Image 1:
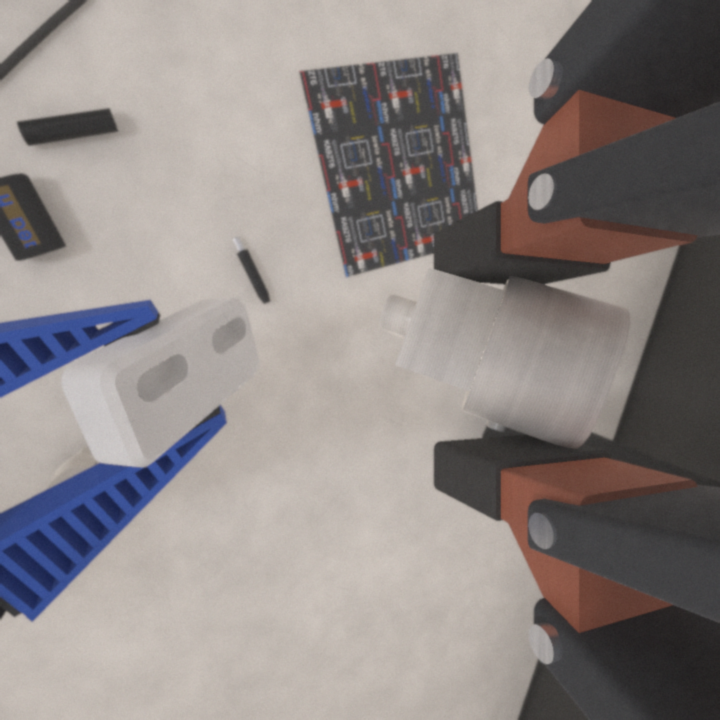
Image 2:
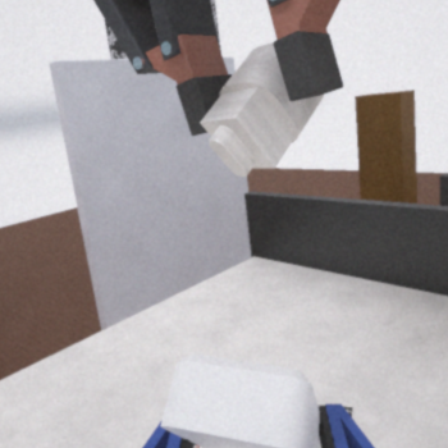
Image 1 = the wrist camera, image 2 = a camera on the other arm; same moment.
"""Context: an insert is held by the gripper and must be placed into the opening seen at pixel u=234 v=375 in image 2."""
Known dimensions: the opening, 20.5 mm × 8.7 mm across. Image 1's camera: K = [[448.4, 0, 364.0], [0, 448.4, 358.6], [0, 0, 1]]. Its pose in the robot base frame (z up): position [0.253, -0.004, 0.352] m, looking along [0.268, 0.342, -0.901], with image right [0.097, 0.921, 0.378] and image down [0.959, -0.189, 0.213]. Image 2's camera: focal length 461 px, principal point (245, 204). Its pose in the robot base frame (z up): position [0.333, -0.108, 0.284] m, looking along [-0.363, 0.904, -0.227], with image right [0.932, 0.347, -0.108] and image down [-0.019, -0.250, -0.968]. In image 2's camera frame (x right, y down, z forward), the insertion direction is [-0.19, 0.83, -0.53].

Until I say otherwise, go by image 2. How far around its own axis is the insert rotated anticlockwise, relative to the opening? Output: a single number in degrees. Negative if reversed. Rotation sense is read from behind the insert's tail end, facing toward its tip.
-28

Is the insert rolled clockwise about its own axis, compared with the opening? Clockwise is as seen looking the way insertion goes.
Yes

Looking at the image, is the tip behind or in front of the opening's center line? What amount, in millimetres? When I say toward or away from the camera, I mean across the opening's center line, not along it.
4.6 mm behind

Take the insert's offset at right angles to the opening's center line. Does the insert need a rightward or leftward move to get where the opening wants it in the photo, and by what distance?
Rightward, 16.2 mm

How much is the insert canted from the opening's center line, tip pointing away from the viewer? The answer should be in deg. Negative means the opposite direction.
8

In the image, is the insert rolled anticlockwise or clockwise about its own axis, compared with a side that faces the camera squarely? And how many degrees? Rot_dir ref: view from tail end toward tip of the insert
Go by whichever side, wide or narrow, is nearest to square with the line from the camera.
30° anticlockwise

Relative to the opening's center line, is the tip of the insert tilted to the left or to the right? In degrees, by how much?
19° left
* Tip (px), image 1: (389, 314)
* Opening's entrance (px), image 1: (165, 377)
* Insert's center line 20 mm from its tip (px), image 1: (478, 343)
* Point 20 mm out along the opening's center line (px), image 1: (222, 378)
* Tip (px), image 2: (227, 159)
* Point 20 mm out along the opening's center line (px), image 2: (248, 301)
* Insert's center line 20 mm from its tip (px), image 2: (256, 118)
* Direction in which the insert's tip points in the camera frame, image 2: [-0.50, 0.77, -0.38]
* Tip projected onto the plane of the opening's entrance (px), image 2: (172, 365)
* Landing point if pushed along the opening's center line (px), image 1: (144, 323)
